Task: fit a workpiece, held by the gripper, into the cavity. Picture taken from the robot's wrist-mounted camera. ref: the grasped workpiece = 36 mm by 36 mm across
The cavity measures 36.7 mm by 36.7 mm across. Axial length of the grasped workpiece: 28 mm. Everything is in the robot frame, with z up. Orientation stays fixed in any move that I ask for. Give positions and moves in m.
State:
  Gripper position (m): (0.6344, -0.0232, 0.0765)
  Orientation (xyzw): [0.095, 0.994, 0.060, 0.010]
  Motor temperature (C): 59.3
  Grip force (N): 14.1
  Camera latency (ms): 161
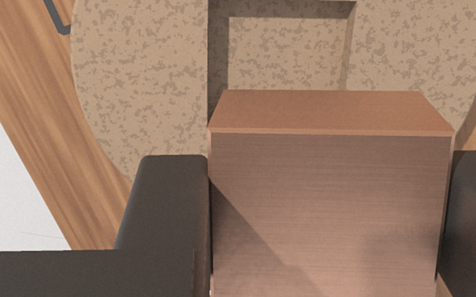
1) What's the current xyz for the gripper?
(0.6344, -0.0232, 0.0765)
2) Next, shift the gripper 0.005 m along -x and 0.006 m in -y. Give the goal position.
(0.6294, -0.0292, 0.0765)
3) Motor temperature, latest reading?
59.3 C
